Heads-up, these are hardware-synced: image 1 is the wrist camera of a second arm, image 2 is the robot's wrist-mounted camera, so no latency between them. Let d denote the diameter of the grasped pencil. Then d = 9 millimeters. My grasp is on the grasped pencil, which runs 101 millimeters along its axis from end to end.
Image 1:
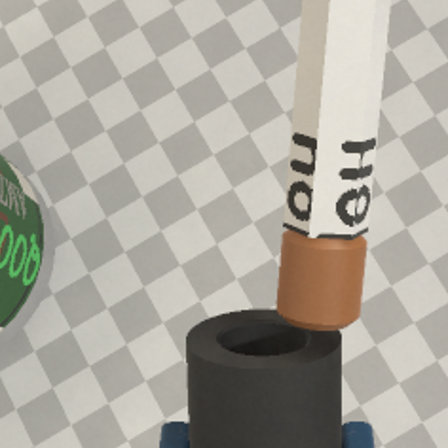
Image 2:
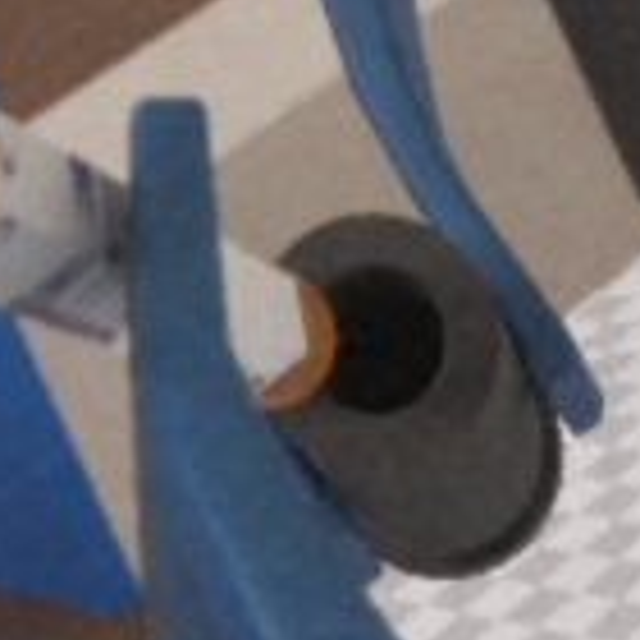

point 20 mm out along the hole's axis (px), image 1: (260, 162)
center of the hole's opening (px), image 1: (263, 337)
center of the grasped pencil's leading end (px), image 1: (317, 319)
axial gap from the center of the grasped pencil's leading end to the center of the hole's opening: 3.2 mm
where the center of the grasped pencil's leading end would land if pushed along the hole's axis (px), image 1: (317, 347)
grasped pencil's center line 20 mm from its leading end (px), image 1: (334, 136)
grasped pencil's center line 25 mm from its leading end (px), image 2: (194, 304)
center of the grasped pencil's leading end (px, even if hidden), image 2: (271, 339)
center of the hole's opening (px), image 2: (373, 339)
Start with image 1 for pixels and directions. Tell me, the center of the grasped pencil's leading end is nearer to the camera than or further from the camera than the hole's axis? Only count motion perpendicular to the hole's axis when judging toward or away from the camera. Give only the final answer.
nearer
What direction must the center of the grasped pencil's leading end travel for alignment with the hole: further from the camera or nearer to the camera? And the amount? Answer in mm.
further, 3.1 mm
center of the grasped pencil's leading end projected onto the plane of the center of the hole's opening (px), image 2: (278, 348)
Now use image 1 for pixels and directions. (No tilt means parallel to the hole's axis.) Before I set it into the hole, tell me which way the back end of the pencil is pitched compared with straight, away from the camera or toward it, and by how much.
Away from the camera by 4°
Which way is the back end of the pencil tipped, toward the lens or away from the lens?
Away from the lens
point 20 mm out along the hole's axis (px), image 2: (337, 277)
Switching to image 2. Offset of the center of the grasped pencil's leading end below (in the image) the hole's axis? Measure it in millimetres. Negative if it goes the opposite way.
+0.3
